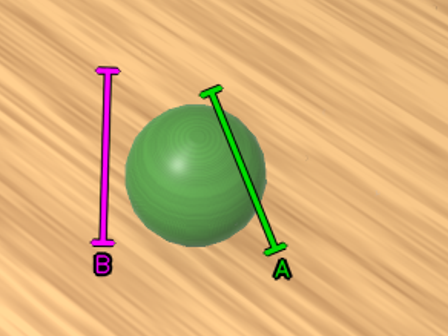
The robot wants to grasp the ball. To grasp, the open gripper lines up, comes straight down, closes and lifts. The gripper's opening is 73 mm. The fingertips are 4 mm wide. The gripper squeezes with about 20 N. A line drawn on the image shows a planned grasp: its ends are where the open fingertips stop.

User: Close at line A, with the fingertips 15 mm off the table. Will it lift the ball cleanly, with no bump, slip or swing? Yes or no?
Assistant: No
